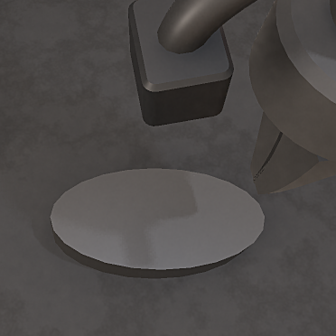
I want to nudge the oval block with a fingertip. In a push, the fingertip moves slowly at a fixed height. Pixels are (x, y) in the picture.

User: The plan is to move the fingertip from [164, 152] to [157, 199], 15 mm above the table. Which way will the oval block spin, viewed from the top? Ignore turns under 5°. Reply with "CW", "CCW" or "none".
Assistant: none
